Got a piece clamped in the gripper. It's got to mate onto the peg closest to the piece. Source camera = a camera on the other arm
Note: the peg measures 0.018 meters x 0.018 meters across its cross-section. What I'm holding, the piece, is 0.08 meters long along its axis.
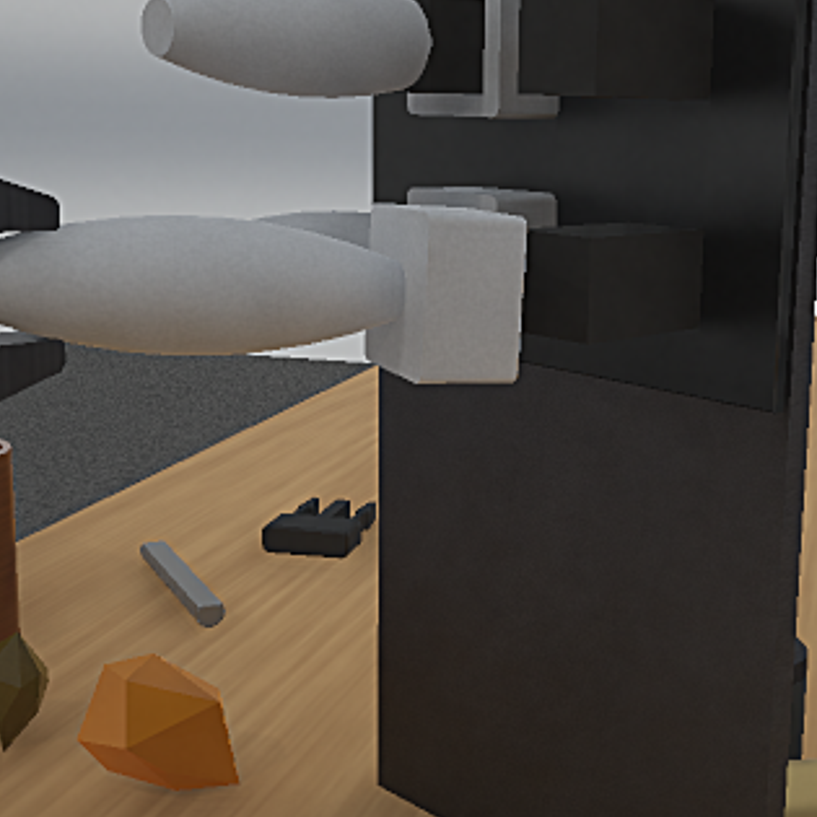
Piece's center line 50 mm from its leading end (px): [184, 285]
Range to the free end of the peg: 24.3 cm

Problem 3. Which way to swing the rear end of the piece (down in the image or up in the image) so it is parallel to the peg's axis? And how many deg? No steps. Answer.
Down, 7°

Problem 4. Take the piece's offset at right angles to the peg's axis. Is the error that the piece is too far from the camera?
Yes

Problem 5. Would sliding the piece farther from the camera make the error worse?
Yes
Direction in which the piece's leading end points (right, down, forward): [0.89, -0.01, 0.46]
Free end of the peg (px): [550, 285]

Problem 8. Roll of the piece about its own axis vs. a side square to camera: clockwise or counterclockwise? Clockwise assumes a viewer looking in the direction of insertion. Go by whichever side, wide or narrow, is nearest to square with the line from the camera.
Clockwise
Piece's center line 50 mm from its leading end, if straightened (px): [231, 319]
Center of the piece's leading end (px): [489, 292]

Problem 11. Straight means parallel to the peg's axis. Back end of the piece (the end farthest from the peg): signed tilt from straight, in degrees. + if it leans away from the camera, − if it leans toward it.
19°

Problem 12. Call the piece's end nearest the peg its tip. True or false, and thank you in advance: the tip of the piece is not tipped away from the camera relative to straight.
True
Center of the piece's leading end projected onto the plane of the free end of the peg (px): [543, 286]
